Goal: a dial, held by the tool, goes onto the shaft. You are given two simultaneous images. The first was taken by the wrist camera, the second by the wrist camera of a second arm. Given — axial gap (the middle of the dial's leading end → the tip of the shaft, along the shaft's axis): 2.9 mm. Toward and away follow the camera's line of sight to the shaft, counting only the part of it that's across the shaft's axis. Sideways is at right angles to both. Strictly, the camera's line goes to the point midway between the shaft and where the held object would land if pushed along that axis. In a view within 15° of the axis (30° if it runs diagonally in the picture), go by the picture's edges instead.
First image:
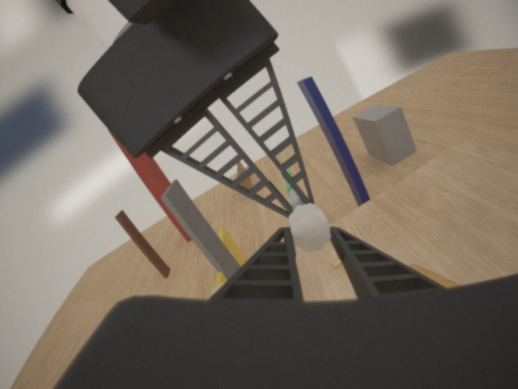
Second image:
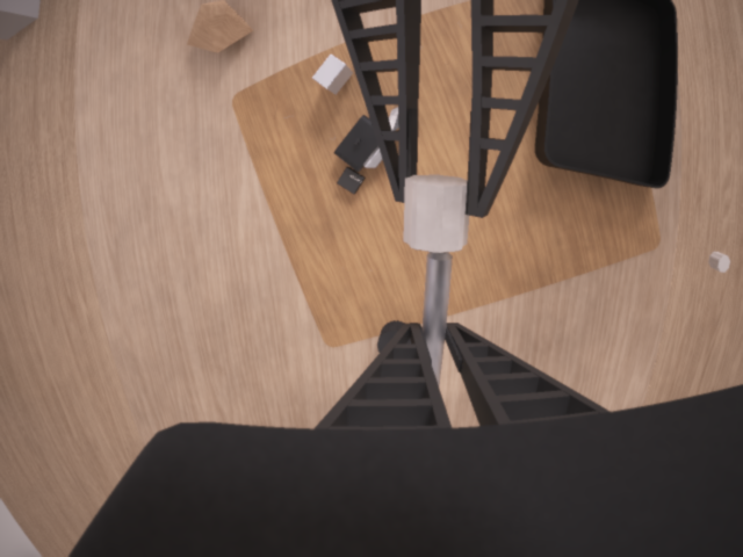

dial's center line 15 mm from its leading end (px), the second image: (437, 194)
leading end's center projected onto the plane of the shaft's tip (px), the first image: (305, 218)
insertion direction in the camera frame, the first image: [0.03, -0.26, 0.97]
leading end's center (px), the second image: (435, 242)
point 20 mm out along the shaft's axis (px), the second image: (443, 187)
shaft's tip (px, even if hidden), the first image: (303, 220)
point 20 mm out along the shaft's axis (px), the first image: (308, 234)
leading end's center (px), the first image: (306, 220)
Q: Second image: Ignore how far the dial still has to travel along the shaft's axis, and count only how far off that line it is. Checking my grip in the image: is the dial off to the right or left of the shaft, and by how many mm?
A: Left, 1.7 mm
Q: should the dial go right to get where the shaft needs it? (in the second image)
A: yes
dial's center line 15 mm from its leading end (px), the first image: (310, 230)
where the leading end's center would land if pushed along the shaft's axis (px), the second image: (434, 251)
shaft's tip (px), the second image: (440, 250)
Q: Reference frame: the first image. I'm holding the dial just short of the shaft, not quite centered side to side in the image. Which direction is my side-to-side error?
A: Rightward.
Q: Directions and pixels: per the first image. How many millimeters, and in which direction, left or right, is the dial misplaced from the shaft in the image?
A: 1.6 mm, right
